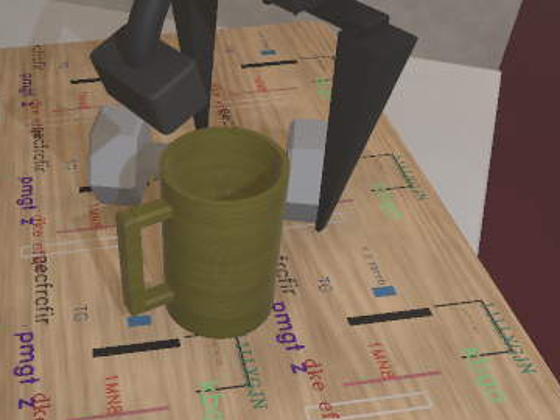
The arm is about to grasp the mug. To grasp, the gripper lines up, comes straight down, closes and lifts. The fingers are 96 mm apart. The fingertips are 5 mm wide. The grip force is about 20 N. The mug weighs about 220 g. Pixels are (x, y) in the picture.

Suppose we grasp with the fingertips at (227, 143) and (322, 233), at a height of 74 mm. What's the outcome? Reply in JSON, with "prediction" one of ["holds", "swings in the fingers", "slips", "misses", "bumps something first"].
{"prediction": "slips"}
